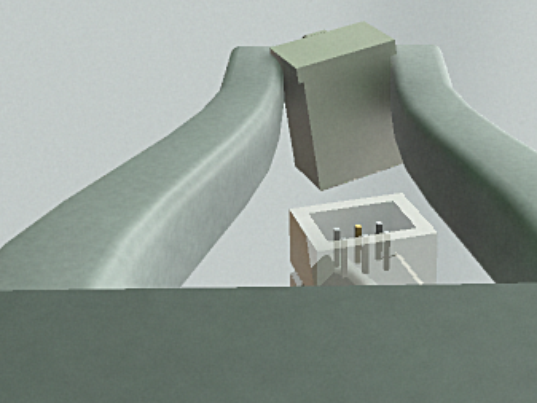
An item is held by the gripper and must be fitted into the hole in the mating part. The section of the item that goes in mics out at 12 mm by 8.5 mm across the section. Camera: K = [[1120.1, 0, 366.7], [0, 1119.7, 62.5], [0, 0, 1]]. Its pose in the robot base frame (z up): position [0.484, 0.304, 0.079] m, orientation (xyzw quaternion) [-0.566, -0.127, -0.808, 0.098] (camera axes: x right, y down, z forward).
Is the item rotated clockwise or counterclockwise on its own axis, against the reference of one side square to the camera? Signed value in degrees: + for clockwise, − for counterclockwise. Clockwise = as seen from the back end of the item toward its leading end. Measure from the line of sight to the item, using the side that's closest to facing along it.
-21
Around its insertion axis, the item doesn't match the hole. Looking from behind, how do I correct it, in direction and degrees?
Clockwise by 6°
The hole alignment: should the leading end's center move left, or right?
Right
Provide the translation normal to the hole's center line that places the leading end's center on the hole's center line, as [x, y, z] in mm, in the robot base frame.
[-1.7, -0.9, 1.2]
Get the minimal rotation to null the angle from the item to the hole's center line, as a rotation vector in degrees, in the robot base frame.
[7, 4, -2]
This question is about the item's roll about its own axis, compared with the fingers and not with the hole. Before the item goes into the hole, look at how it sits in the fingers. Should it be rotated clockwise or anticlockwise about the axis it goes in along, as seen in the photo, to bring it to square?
It should be rotated clockwise.
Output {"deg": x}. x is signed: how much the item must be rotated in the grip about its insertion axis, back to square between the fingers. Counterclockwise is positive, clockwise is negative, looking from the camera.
{"deg": -24}
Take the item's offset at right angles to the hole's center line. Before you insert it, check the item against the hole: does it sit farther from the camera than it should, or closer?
Farther
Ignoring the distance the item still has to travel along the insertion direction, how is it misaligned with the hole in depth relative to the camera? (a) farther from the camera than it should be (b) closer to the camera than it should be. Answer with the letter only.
a
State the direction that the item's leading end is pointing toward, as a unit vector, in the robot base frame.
[0.57, -0.75, 0.32]
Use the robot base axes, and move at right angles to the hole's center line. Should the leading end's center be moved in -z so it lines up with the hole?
No
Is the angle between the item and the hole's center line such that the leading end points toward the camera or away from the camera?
Away
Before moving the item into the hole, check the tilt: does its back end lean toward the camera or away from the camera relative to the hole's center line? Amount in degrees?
4° toward
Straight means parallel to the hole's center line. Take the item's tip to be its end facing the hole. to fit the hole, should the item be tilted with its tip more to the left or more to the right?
left
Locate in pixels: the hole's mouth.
[361, 220]
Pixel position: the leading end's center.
[349, 166]
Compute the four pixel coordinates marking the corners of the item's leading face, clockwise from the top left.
[295, 168], [375, 141], [403, 164], [320, 192]
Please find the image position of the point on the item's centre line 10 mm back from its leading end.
[339, 97]
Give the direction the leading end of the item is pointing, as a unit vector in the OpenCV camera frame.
[0.12, 0.92, 0.38]
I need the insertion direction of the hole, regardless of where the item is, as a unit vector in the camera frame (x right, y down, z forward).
[-0.01, 0.95, 0.31]
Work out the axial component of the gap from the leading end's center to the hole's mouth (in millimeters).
7
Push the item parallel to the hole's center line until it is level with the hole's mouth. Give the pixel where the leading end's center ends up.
[348, 215]
